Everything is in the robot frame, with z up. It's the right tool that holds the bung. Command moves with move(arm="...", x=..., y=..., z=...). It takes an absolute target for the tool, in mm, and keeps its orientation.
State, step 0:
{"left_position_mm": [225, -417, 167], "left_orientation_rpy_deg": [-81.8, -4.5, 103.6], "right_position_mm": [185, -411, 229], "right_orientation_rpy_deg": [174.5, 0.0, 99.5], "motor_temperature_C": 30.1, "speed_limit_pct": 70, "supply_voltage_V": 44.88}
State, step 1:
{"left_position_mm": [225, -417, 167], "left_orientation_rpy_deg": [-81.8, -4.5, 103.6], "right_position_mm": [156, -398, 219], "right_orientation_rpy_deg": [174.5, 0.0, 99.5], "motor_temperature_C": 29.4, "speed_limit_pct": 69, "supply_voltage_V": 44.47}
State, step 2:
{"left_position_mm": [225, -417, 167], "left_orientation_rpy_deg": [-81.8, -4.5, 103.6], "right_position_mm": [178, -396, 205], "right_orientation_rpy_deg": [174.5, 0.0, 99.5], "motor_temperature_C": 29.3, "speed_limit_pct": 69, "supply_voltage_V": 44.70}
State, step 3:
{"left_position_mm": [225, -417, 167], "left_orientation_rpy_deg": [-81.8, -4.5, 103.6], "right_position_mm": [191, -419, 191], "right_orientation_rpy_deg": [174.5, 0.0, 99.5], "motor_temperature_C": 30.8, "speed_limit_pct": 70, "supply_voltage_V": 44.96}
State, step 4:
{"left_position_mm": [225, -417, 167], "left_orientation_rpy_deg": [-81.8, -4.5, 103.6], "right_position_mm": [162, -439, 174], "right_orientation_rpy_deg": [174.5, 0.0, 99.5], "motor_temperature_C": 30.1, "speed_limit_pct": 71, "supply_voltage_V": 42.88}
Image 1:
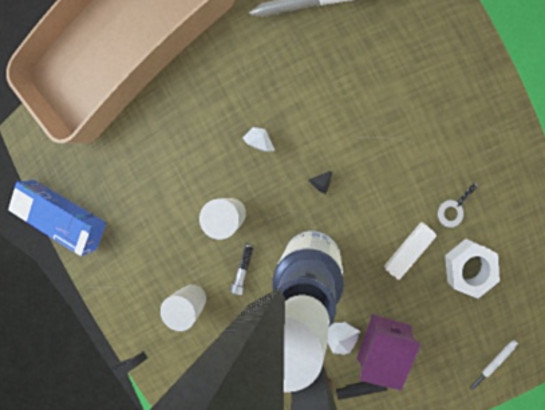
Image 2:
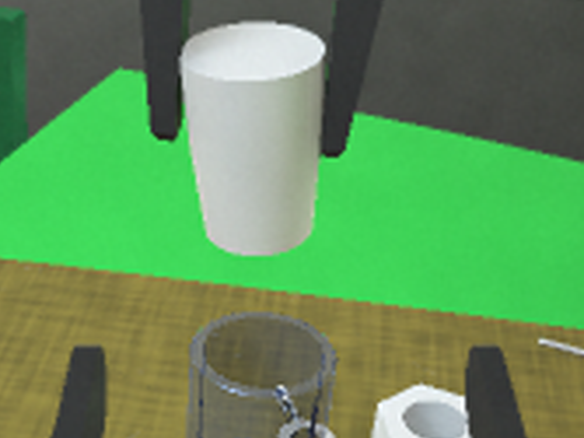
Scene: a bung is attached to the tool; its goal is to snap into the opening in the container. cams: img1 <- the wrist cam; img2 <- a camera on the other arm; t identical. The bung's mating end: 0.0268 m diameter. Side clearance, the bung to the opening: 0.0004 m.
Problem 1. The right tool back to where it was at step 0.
move(arm="right", x=185, y=-411, z=229)
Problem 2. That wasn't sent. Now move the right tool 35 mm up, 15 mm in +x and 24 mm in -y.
move(arm="right", x=177, y=-463, z=209)
